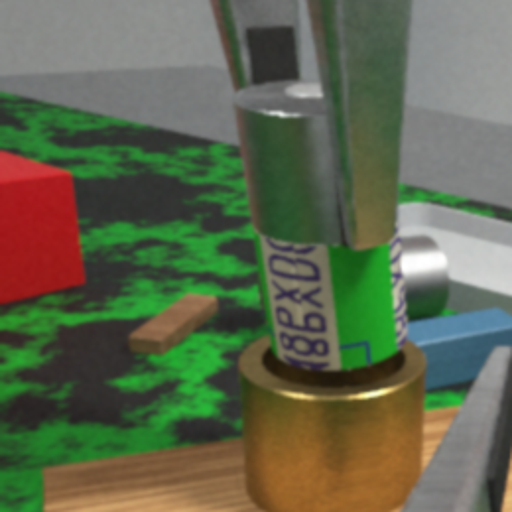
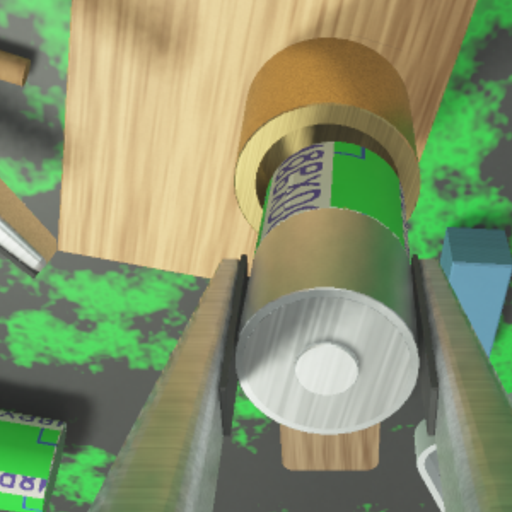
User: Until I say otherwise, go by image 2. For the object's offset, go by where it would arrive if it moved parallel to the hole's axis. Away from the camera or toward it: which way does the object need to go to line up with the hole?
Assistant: toward

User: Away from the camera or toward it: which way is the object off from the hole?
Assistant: away

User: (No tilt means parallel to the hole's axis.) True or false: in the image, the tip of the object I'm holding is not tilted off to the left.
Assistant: True

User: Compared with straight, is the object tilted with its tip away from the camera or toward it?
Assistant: It's tilted with its tip away from the camera.

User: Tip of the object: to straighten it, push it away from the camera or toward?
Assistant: Toward

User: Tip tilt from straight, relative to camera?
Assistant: 6.7° away from the camera.

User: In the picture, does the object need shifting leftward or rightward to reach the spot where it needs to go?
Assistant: It needs shifting leftward.

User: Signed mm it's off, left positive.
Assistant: -2 mm
